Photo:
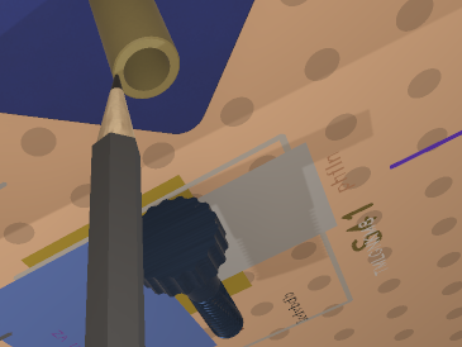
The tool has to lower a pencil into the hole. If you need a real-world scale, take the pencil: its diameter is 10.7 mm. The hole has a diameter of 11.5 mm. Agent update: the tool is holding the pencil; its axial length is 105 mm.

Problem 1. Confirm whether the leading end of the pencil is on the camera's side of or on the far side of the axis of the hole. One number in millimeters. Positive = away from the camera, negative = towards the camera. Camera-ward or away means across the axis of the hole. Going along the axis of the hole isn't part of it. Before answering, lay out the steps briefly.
Leading end at x=116, y=76, hole at x=146, y=69
Gap along the axis ≈ 4.3 mm
Pushed straight in, it lands at x=113, y=66
Its miss has a component of 16.1 px towards the camera
Scale that way ≈ 3.66 px/mm
Offset = 16.1 / 3.66 = 4.4 mm
So: -4.4
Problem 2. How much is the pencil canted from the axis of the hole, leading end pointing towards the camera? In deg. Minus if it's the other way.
+1
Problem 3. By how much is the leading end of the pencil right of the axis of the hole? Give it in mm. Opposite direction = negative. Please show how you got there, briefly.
Leading end at x=116, y=76, hole at x=146, y=69
Gap along the axis ≈ 4.3 mm
Pushed straight in, it lands at x=113, y=66
Its miss has a component of 30.2 px left
Scale that way ≈ 4.2 px/mm
Offset = 30.2 / 4.2 = 7.2 mm
So: -7.2
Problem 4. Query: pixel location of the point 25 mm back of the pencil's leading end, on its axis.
x=116, y=152
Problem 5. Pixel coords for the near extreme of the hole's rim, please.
x=140, y=49
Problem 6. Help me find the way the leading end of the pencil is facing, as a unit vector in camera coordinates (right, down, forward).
[0.00, -0.84, 0.54]
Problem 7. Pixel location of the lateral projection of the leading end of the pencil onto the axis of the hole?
x=150, y=79
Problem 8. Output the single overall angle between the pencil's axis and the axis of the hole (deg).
12
